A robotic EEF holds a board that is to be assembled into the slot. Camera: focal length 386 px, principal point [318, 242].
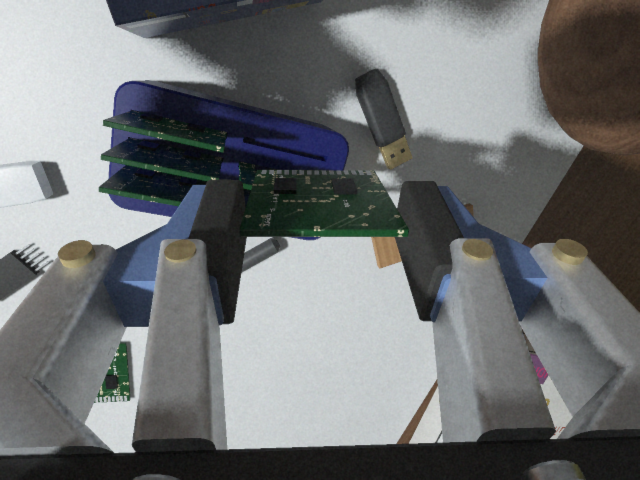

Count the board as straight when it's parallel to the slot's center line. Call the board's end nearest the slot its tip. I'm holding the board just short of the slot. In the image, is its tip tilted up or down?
Up

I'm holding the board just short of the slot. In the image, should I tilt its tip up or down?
Down

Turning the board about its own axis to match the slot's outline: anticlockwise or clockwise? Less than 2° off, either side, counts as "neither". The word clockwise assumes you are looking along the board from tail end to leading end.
clockwise

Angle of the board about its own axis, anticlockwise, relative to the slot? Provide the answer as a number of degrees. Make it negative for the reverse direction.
14.1

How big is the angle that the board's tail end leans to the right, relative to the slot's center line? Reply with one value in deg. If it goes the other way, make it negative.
-8.3

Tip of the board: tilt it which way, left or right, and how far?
8.3° to the left

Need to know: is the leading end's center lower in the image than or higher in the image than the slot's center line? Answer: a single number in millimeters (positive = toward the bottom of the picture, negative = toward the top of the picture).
-1.1

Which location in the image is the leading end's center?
[316, 172]

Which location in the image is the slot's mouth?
[286, 149]

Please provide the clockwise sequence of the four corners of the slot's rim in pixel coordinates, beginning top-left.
[243, 136], [327, 156], [326, 161], [242, 142]

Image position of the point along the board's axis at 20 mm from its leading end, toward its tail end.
[320, 199]

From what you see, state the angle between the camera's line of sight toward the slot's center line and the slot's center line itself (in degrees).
11.6

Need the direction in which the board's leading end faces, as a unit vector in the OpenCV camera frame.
[-0.05, -0.47, 0.88]

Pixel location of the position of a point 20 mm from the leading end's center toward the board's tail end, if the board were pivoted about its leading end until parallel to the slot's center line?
[332, 192]

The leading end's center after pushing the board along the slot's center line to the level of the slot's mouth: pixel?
[293, 146]
